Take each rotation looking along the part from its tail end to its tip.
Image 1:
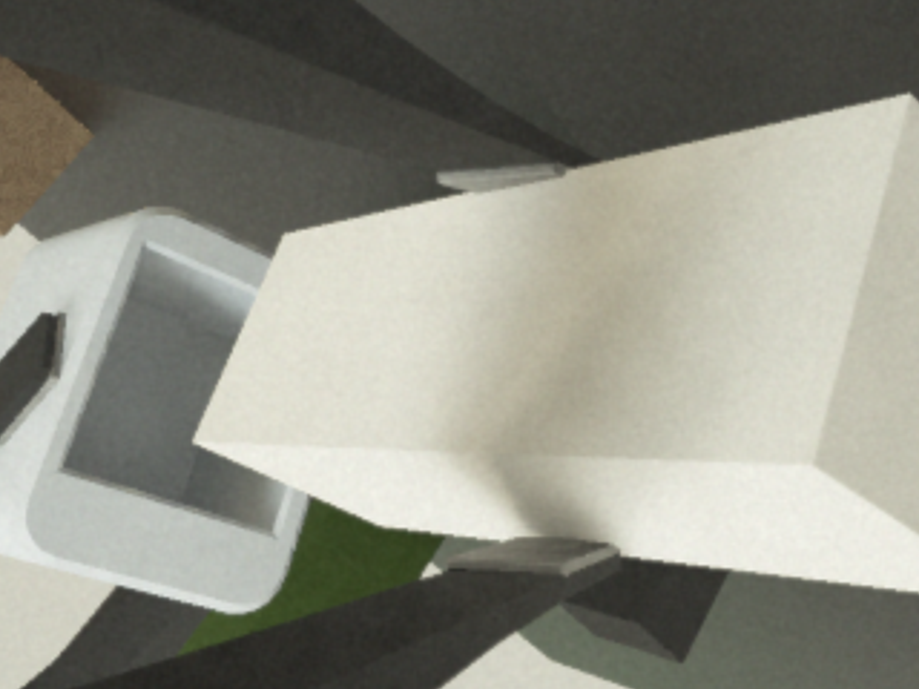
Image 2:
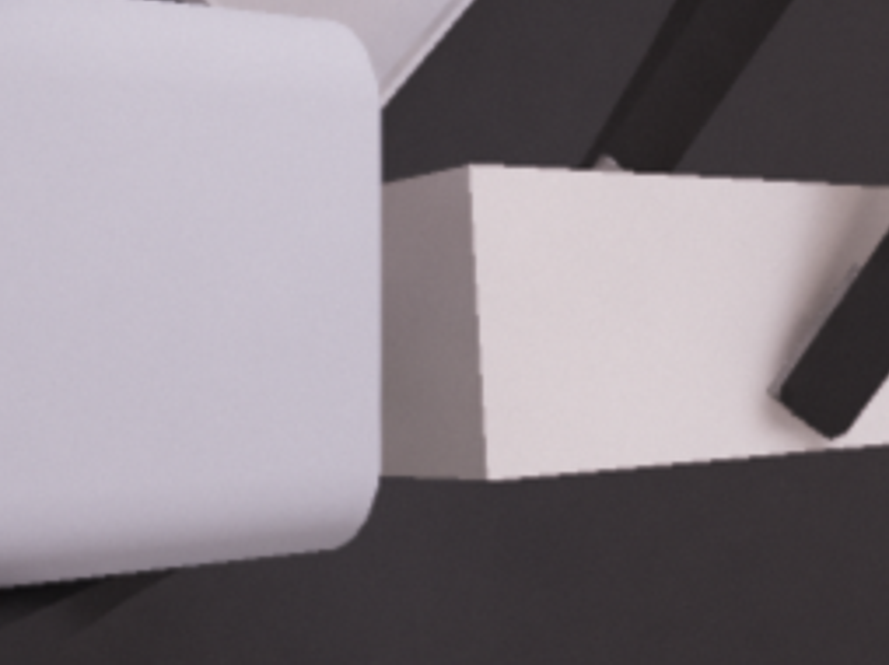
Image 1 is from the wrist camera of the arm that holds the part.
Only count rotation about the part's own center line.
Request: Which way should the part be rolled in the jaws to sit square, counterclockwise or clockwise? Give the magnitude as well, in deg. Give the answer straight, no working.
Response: counterclockwise, 26.2°

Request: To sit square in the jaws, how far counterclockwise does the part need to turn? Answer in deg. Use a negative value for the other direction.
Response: 26.2

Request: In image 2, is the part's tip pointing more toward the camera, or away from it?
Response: toward
